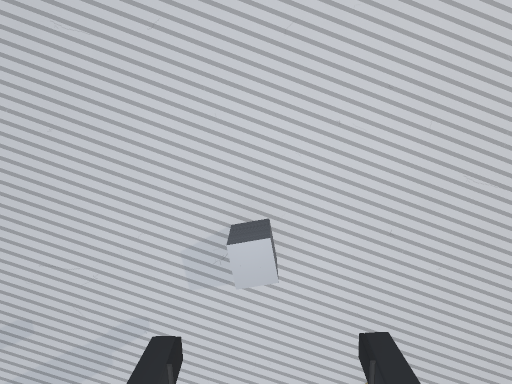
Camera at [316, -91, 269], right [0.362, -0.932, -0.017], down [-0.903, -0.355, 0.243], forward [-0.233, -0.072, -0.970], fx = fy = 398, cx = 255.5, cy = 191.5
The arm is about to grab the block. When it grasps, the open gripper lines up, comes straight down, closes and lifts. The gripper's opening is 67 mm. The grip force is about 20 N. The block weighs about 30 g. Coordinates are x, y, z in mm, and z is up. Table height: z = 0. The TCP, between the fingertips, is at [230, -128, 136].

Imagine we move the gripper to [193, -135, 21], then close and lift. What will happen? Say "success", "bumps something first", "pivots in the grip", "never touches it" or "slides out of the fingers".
never touches it

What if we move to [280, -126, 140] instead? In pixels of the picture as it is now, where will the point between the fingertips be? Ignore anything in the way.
[317, 232]

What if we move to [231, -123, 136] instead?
[259, 340]

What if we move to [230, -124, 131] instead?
[260, 335]

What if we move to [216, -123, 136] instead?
[244, 372]

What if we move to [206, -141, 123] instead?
[275, 380]

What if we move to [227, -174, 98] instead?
[352, 333]
